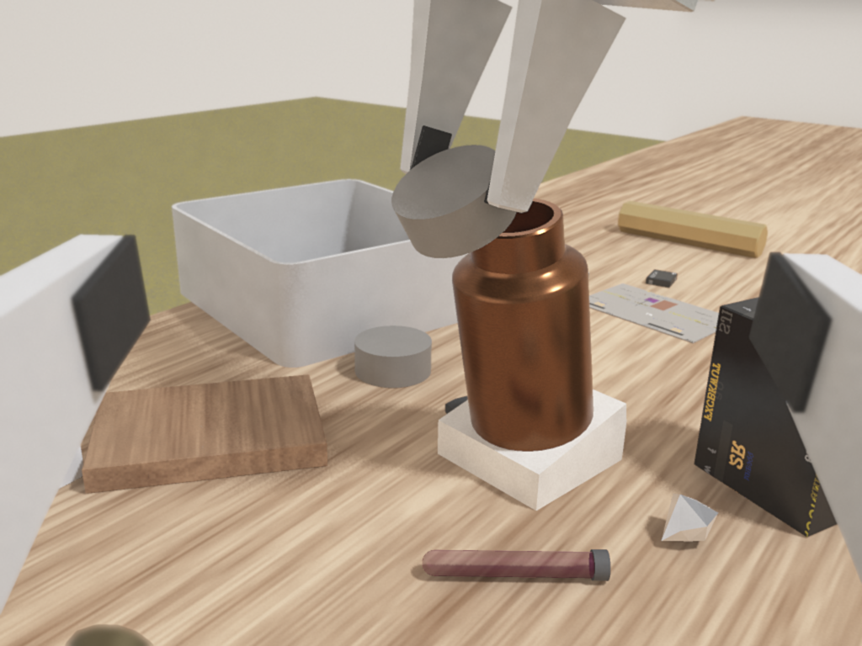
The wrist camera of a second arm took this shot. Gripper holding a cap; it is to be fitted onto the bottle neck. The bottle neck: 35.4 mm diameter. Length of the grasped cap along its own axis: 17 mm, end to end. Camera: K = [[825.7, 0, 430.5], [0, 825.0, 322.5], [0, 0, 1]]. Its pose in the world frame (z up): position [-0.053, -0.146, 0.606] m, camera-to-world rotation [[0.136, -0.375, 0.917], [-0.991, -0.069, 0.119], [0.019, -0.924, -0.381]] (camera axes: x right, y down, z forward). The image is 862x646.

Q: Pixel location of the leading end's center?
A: (463, 220)
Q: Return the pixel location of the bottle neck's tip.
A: (514, 216)
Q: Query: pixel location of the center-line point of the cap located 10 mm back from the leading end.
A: (453, 198)
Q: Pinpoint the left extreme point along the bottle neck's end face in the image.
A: (468, 221)
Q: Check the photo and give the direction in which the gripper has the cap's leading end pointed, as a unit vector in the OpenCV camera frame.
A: [0.38, 0.69, 0.62]
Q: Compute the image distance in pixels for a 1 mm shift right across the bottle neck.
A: 2.7
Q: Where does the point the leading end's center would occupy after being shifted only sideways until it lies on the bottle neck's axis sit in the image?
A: (512, 200)
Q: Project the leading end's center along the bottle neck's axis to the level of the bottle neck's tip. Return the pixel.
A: (465, 236)
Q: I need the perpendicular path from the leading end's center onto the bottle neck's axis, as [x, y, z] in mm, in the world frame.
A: [14.7, -16.3, 4.5]
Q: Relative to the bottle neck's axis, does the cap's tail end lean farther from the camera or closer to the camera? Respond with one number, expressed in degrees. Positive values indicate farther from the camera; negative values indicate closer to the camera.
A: -11
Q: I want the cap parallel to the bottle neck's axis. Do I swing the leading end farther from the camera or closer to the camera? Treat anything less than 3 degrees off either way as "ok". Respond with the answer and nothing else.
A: Closer
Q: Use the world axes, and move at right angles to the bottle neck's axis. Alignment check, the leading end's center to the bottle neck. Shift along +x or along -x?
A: +x
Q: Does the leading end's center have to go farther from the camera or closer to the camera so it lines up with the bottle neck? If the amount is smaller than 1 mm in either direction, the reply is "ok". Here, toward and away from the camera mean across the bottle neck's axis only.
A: Farther
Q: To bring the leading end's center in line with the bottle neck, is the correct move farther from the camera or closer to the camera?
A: Farther
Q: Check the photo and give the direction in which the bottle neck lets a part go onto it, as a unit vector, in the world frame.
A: [0.16, -0.13, -0.98]
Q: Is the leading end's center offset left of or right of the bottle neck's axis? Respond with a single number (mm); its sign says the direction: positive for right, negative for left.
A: -18.1
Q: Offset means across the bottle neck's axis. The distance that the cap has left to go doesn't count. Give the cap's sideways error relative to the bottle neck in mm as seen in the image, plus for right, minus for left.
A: -18.1 mm
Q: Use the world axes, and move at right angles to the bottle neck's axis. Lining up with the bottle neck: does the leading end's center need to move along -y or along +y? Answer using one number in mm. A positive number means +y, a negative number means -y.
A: -16.3
